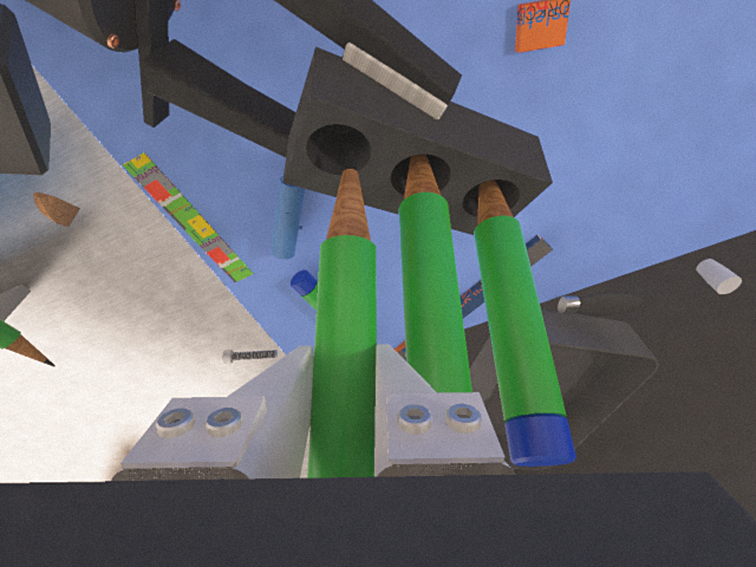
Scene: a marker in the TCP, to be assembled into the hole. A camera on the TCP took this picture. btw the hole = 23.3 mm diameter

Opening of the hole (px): [338, 151]
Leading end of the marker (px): [350, 151]
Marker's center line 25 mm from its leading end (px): [349, 211]
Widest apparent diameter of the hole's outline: 65 px
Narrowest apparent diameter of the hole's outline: 50 px
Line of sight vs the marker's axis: 49.5 degrees
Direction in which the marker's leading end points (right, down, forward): [0.00, -0.92, 0.38]
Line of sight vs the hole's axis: 42.0 degrees
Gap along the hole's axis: 0.3 mm
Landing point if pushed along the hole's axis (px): [350, 150]
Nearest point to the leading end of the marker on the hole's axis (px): [338, 151]

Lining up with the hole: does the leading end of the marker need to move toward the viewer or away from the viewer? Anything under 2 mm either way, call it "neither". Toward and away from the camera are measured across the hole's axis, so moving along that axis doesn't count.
neither

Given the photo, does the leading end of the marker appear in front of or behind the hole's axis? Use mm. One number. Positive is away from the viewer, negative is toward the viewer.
-0.7

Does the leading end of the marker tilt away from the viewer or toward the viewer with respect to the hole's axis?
Toward

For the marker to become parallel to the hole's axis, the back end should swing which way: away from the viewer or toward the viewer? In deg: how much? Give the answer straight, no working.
7.6 degrees toward

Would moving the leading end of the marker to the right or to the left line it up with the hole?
Left

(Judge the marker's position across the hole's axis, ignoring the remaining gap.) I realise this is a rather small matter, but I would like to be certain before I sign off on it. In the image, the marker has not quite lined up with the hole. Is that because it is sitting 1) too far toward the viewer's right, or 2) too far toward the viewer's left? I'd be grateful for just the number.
1
